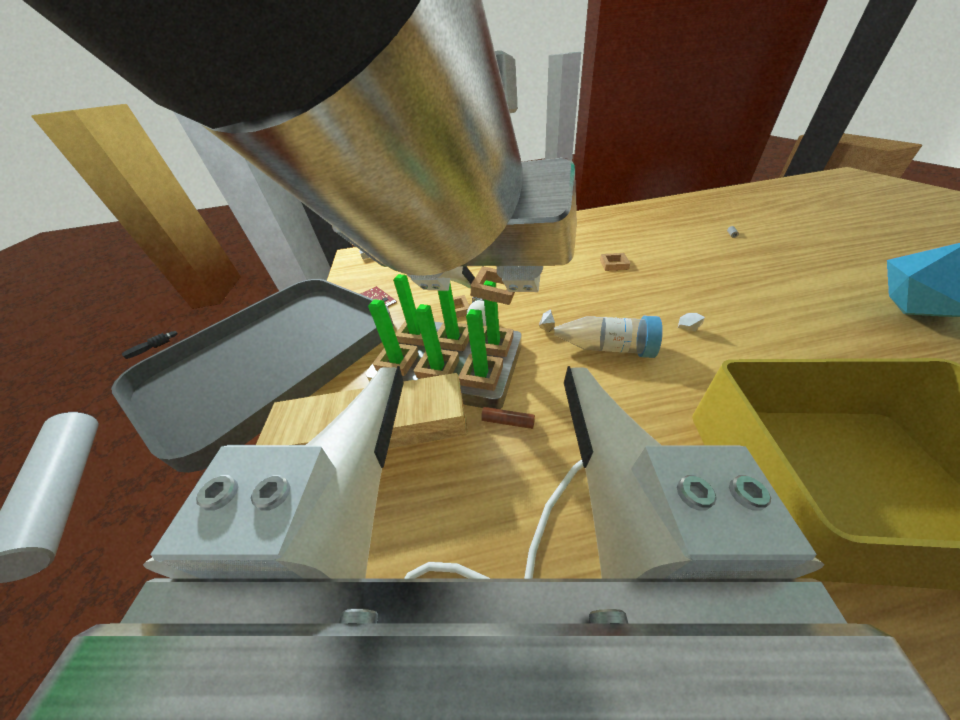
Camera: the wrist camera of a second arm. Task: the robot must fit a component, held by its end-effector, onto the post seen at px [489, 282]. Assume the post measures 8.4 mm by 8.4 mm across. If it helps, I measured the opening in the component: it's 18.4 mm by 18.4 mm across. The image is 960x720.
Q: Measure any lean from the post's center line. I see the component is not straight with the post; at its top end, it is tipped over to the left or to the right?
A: It is tipped to the right.

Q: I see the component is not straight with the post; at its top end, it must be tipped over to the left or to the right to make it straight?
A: It must be tipped to the left.

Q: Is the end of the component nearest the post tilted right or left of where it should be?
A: left

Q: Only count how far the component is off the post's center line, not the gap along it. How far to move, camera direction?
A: 14.8 mm away from the camera.

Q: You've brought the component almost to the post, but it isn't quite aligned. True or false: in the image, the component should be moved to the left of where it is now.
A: True

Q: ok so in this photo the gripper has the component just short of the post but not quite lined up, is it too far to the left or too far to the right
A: too far to the right

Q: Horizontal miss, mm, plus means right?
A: 3.7 mm

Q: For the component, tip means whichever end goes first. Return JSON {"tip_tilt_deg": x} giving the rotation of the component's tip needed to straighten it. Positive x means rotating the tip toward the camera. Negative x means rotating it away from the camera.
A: {"tip_tilt_deg": 3}

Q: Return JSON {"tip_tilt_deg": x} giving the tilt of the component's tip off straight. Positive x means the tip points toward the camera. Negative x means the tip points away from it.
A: {"tip_tilt_deg": -3}
